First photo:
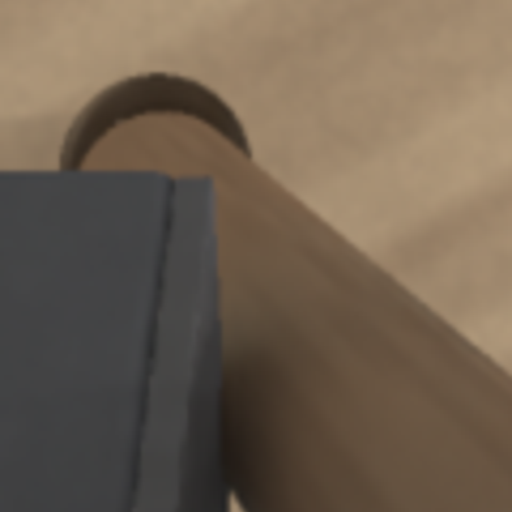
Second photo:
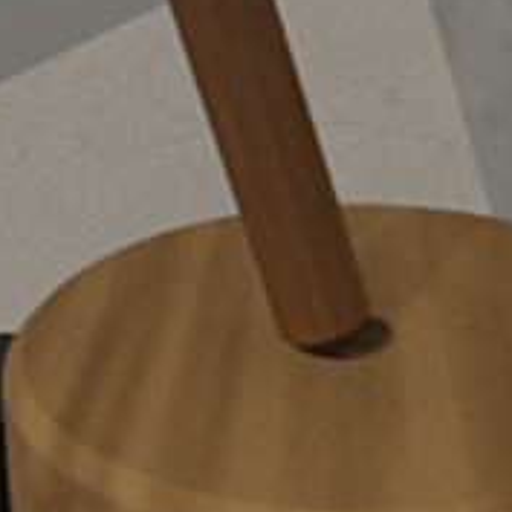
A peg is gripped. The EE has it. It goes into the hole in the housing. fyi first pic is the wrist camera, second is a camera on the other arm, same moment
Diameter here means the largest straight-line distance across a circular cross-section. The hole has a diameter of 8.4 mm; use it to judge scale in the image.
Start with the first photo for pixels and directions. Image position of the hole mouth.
[155, 170]
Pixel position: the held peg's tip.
[160, 201]
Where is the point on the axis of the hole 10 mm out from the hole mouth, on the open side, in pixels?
[151, 146]
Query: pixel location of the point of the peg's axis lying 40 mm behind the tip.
[361, 434]
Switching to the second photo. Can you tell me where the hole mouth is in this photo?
[342, 334]
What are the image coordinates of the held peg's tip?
[325, 318]
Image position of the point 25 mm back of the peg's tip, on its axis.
[229, 23]
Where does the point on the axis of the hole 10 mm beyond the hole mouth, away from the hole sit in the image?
[341, 215]
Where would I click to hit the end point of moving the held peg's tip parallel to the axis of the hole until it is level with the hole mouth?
[325, 332]
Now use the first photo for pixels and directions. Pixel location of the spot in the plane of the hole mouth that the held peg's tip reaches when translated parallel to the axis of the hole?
[161, 203]
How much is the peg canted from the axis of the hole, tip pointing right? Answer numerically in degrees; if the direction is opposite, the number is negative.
-9.1
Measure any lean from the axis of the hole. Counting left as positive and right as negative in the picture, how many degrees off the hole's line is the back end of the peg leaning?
-9.1°
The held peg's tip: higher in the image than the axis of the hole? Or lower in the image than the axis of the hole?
lower
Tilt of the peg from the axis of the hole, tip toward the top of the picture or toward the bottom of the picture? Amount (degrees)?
up, 13.4°
